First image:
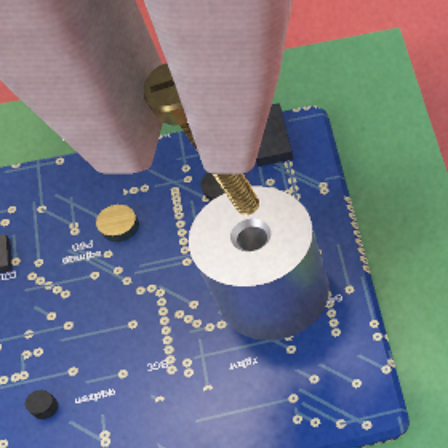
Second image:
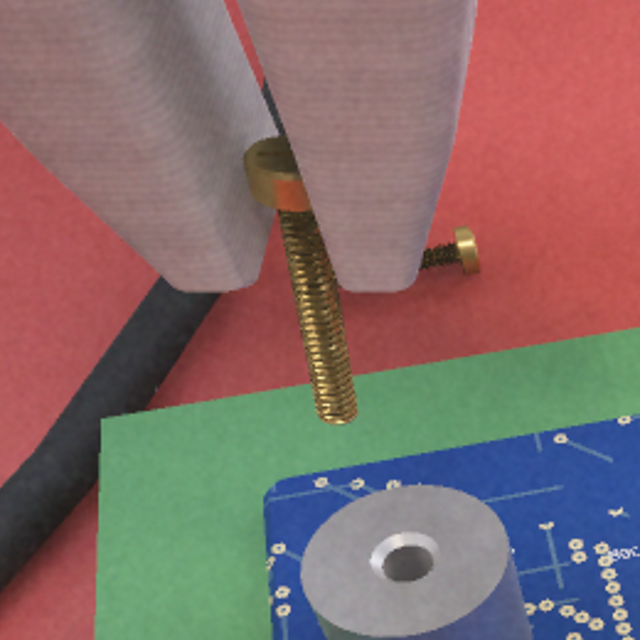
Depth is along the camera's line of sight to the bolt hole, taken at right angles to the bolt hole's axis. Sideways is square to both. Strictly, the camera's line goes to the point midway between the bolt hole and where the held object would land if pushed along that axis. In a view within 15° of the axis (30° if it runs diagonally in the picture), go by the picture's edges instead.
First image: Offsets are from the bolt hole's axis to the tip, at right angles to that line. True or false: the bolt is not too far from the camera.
True
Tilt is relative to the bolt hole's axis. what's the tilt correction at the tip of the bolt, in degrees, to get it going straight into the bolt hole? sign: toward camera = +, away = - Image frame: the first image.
+3°
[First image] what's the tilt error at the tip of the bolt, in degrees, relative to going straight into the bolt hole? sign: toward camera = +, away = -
-3°
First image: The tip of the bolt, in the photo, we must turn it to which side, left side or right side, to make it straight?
left
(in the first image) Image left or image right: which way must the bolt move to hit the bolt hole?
Image left
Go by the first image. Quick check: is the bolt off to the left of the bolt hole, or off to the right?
It's off to the right.
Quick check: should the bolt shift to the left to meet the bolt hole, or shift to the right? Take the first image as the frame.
It should shift to the left.
